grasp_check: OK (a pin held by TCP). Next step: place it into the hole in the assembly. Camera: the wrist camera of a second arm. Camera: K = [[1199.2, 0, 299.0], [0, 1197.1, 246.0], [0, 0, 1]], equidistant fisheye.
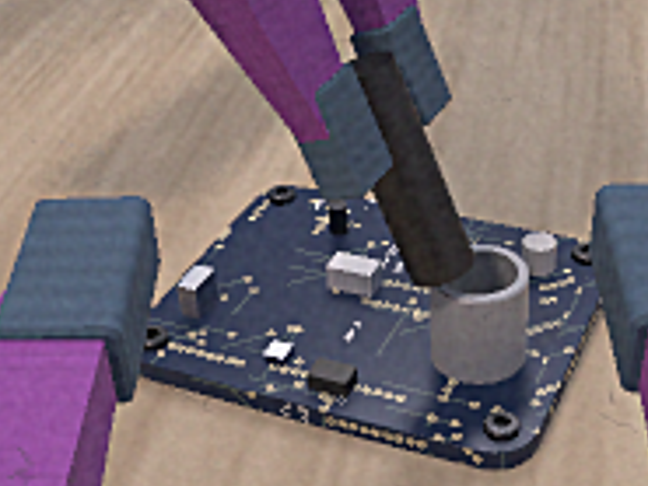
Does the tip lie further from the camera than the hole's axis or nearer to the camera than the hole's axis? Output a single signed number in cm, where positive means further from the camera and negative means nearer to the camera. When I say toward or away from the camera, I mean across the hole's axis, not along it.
-0.39

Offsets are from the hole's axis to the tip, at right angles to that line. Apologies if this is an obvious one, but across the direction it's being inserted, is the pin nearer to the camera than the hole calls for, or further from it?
nearer

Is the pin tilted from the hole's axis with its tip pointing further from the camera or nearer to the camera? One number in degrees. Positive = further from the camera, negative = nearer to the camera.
-7

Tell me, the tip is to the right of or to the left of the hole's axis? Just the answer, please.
left

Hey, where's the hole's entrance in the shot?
[479, 271]

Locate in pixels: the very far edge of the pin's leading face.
[444, 251]

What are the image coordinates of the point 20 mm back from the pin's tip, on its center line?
[396, 156]

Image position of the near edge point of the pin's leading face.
[441, 285]

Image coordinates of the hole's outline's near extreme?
[479, 295]

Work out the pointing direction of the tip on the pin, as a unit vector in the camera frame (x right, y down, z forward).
[0.39, 0.83, 0.39]

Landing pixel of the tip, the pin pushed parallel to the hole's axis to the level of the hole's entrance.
[443, 286]

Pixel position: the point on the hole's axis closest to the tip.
[479, 253]
